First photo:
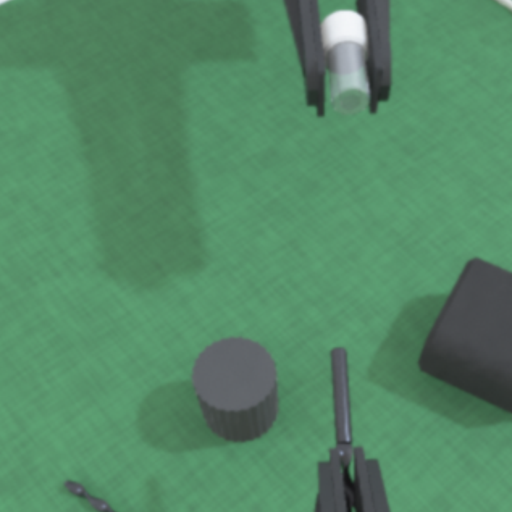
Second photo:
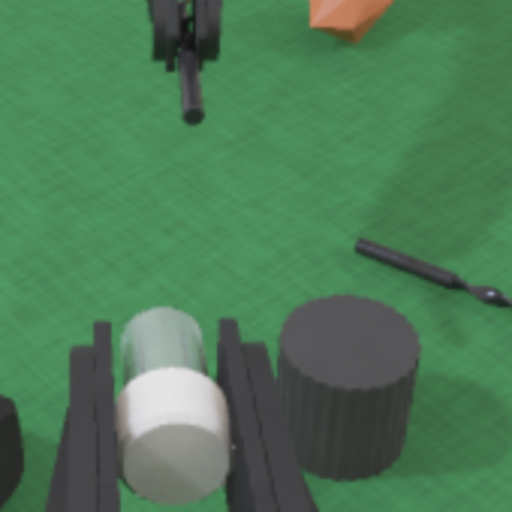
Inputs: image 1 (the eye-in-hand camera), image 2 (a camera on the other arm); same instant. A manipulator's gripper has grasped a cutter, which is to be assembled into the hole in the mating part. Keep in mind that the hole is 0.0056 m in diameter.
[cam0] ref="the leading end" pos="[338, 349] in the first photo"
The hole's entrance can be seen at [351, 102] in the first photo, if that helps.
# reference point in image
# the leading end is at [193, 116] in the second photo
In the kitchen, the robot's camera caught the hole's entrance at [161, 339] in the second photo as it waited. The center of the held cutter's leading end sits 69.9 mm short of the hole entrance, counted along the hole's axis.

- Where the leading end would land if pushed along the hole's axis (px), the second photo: [242, 342]
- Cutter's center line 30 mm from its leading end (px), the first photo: [345, 469]
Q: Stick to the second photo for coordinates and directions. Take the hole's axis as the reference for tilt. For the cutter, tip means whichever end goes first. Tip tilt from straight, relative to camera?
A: 3° away from the camera.
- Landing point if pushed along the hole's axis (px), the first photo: [313, 106]
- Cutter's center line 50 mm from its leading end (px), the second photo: [182, 9]
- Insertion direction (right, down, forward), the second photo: [0.01, 0.52, -0.85]
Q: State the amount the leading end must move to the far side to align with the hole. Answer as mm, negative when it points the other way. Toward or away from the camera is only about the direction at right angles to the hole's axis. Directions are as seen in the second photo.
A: -2.4
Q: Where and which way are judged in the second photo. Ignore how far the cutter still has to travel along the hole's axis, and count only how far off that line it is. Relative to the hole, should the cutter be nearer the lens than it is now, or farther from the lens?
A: Nearer
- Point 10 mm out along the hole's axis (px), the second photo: [156, 296]
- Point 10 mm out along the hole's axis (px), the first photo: [354, 134]
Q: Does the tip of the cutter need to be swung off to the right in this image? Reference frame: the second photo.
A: Yes.
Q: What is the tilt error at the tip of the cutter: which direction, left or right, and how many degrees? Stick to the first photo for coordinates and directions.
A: Right, 2°
